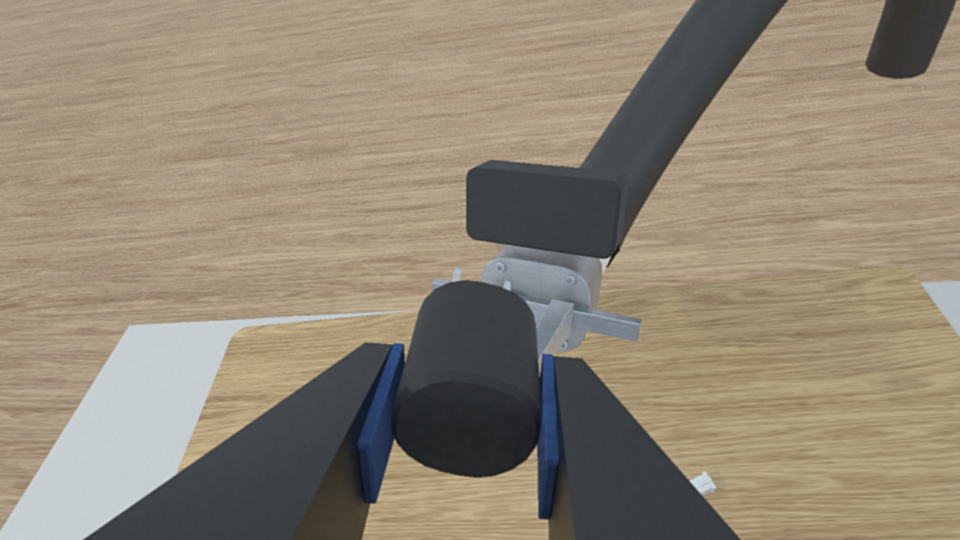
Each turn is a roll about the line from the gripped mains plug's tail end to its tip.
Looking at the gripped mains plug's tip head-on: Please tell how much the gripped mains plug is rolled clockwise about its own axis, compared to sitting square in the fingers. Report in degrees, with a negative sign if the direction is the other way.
-13
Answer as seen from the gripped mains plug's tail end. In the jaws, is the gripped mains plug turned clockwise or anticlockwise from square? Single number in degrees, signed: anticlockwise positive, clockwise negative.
-13
